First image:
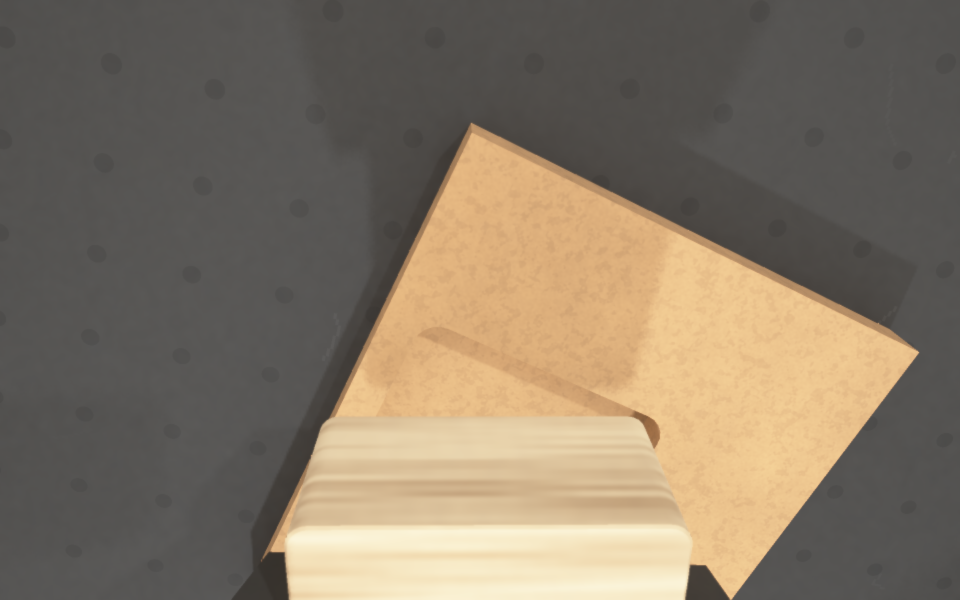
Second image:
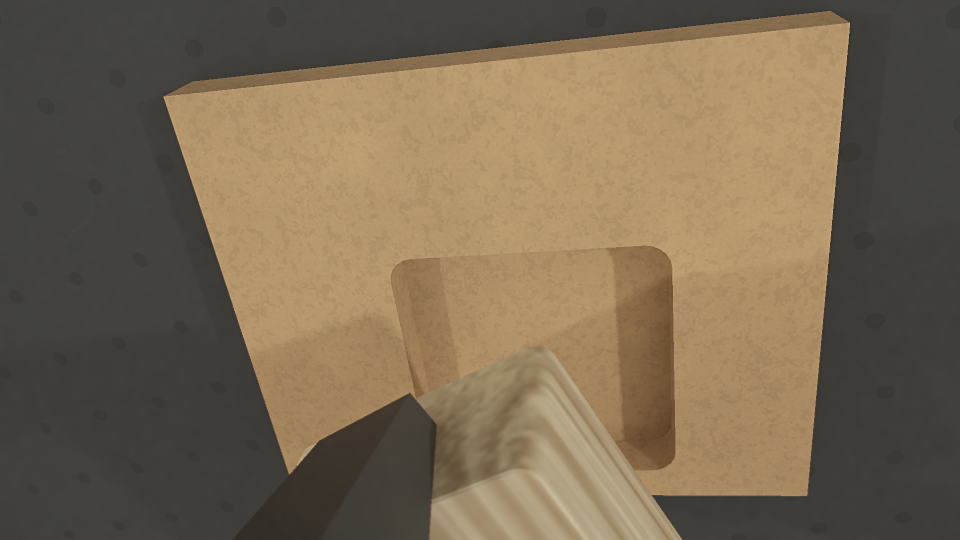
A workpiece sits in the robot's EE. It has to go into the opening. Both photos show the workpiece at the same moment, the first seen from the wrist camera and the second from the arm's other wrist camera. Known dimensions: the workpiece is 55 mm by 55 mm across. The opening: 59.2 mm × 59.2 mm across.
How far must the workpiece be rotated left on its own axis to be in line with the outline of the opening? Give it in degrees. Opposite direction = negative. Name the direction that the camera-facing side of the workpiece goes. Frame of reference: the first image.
-25

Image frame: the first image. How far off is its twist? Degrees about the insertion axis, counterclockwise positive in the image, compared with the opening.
+25
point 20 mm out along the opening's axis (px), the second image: x=530, y=429

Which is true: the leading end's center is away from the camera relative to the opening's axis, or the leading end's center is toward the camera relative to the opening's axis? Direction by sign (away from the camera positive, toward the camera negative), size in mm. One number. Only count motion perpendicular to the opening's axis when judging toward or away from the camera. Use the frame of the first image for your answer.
-8.8

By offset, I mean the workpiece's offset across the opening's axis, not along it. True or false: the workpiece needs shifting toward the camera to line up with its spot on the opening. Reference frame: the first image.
False
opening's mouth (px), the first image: x=489, y=480
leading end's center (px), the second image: x=493, y=503
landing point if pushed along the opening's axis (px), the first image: x=477, y=447
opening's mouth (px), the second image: x=537, y=370
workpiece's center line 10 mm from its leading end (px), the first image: x=483, y=587

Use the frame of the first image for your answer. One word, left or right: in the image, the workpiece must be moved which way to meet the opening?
right

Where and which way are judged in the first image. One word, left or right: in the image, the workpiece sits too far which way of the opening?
left
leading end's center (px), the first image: x=481, y=548
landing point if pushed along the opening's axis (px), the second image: x=512, y=393
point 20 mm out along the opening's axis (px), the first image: x=493, y=538
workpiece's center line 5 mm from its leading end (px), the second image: x=490, y=523

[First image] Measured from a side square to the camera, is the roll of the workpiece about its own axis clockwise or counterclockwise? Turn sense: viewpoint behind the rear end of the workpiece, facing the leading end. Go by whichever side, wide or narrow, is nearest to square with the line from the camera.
clockwise

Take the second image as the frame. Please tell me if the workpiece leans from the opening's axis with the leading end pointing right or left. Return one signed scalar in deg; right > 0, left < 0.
0

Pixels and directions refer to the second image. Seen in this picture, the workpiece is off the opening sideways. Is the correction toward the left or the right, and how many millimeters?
Toward the right, 5.0 mm

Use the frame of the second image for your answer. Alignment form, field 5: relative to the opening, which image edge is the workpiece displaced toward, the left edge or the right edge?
Left edge
